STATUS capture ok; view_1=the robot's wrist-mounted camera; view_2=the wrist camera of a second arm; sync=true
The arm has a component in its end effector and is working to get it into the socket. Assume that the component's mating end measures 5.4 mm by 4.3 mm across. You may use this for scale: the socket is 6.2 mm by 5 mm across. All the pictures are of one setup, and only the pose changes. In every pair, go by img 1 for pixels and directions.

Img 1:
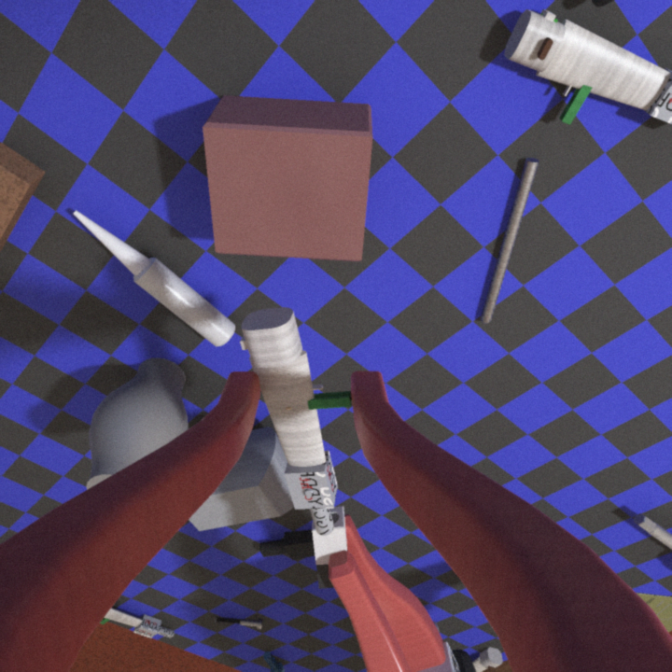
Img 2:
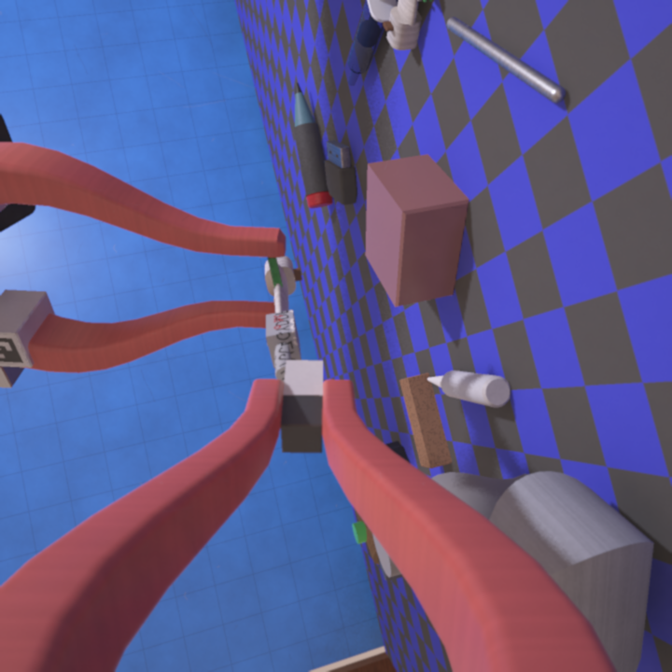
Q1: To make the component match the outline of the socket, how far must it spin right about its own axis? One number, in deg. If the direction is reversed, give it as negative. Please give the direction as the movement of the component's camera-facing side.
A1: +10
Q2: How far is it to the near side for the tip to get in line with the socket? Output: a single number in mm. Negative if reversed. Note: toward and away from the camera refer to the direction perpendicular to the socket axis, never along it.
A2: -5.2
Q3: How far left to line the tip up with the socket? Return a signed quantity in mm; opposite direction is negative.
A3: -1.2
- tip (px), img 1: (325, 528)
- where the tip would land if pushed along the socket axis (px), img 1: (325, 530)

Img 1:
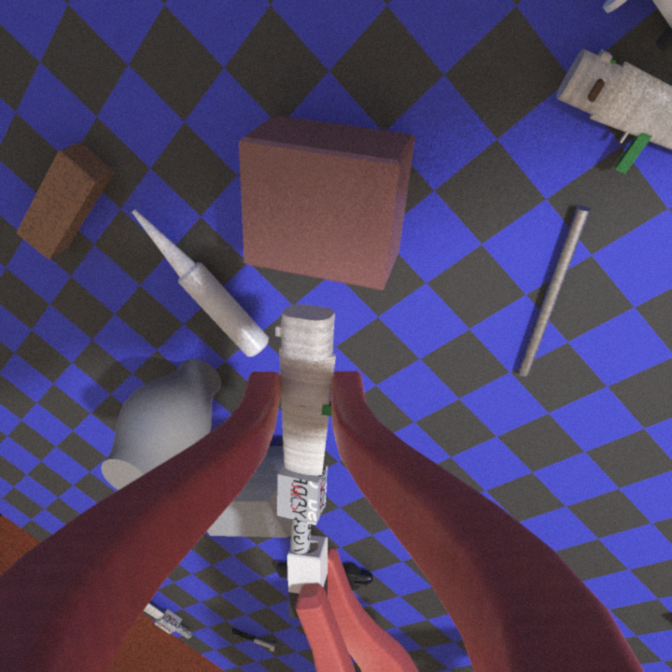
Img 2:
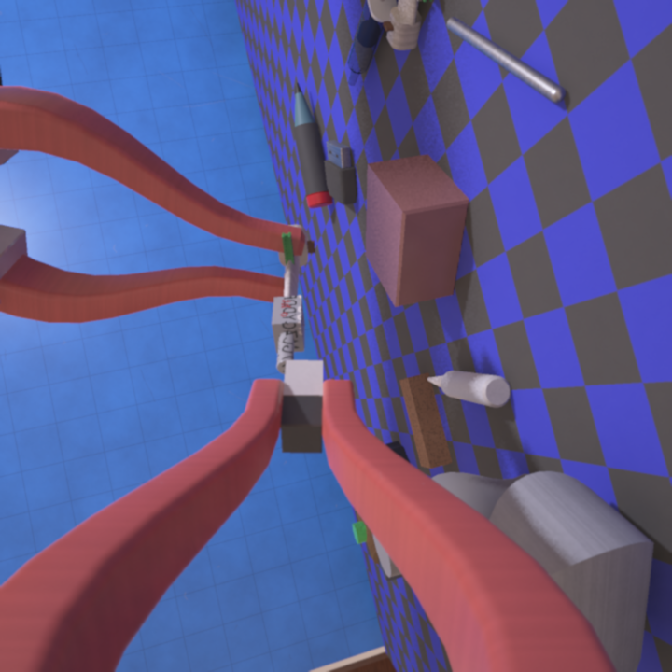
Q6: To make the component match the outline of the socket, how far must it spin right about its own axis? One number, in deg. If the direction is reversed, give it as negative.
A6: +5
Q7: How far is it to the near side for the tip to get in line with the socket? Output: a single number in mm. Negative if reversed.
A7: -4.7
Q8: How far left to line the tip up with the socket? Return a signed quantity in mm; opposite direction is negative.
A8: -2.2
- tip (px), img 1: (300, 547)
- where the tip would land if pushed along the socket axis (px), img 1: (300, 556)

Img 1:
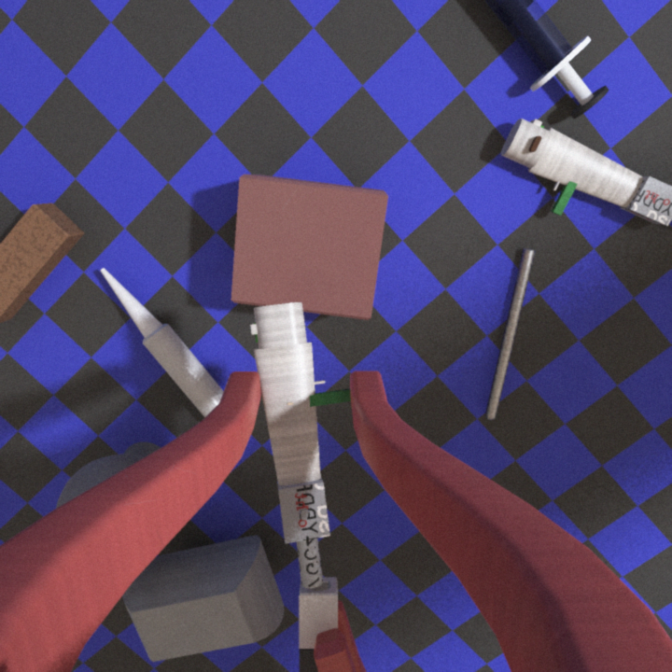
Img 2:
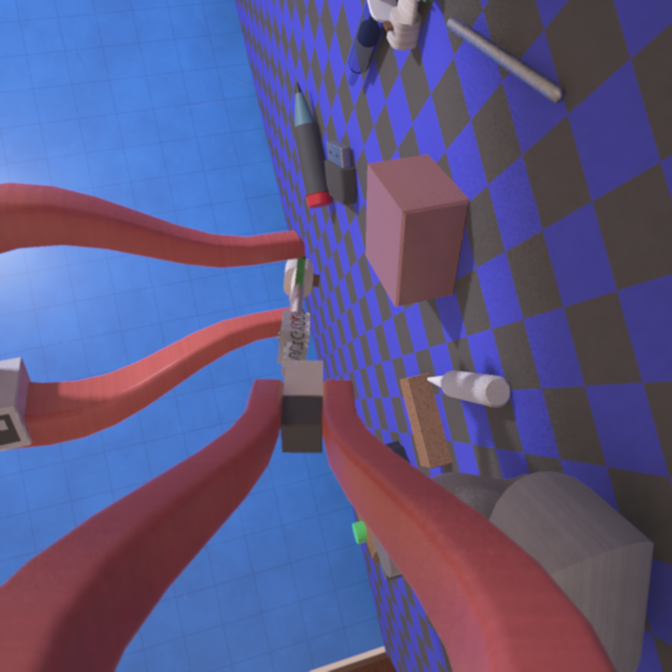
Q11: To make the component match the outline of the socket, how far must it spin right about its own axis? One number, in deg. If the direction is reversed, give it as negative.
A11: -7
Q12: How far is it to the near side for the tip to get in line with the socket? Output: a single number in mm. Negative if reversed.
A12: -3.8
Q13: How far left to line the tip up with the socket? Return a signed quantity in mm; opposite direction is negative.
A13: -1.6
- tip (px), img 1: (312, 583)
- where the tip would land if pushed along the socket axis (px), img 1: (312, 591)
